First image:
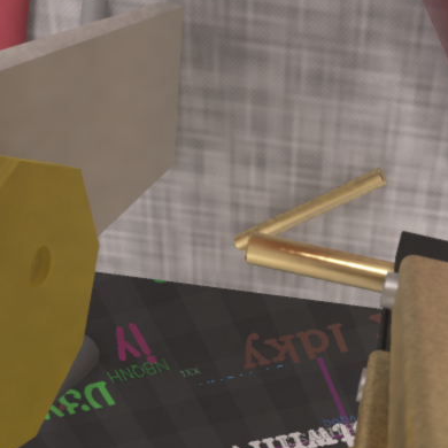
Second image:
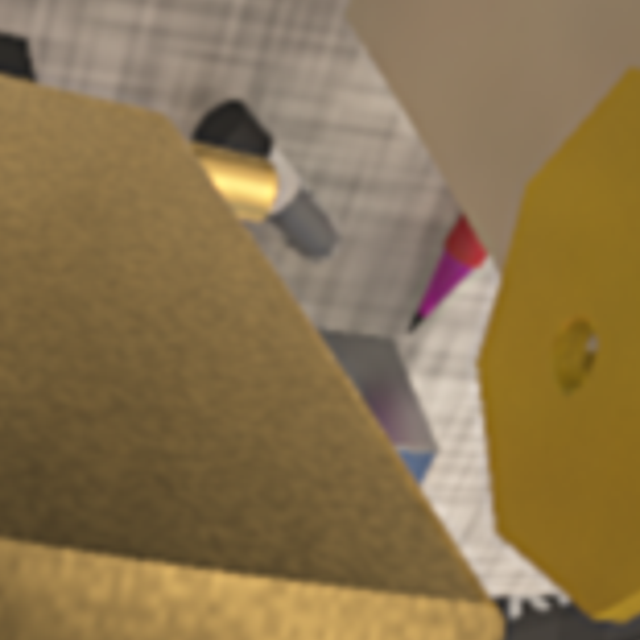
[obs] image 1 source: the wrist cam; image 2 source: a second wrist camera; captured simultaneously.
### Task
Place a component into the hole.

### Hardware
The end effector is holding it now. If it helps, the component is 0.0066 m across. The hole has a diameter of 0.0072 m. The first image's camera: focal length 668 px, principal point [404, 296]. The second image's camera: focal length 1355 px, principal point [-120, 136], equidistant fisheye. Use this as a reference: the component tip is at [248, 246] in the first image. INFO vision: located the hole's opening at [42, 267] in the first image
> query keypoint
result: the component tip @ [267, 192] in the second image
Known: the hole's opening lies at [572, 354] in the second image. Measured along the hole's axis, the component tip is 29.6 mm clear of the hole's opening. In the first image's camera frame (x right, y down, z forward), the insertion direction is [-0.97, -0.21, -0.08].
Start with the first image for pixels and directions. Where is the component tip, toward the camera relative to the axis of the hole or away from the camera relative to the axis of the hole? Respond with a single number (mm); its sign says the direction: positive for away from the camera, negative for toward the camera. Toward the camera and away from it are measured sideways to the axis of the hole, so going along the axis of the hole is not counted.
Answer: +17.7
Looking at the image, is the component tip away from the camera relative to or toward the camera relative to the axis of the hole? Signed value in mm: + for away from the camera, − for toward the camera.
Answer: +17.7
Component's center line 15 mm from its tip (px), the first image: [323, 263]
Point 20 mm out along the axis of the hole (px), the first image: [162, 292]
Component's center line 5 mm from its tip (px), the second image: [224, 182]
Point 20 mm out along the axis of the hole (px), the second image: [406, 321]
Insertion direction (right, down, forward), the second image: [0.97, 0.21, 0.08]
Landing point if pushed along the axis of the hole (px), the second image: [500, 245]
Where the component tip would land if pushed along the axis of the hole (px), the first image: [97, 213]
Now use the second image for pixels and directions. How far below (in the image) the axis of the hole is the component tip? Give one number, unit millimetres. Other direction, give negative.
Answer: -9.7
